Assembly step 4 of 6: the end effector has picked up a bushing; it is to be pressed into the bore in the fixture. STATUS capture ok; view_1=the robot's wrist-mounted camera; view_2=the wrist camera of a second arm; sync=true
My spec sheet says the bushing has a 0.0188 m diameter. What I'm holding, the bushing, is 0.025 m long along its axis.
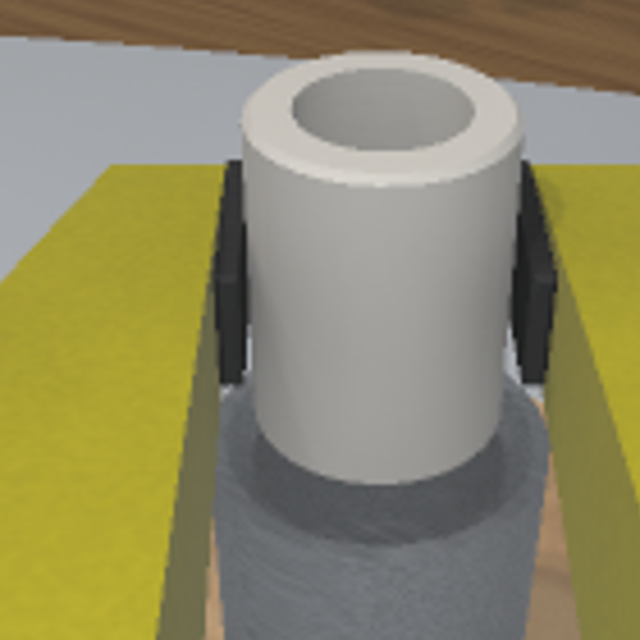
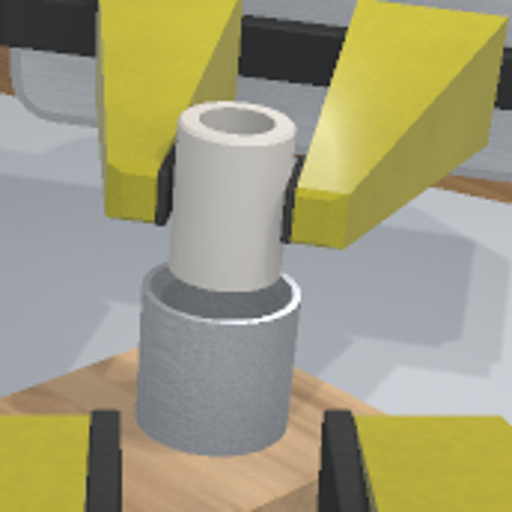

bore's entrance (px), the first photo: [379, 436]
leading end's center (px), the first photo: [377, 400]
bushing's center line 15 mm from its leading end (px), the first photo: [380, 233]
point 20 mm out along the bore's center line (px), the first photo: [385, 217]
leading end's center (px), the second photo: [224, 267]
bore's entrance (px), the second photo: [221, 288]
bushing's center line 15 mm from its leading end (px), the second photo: [232, 181]
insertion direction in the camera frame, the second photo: [-0.07, 0.81, 0.58]
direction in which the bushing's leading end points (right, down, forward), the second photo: [-0.07, 0.81, 0.58]
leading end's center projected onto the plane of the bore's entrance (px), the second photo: [223, 288]
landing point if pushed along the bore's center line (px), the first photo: [376, 437]
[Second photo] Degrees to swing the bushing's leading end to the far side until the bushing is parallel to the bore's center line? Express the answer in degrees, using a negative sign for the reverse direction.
0
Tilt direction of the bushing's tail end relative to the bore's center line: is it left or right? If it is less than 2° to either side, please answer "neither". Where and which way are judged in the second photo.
neither
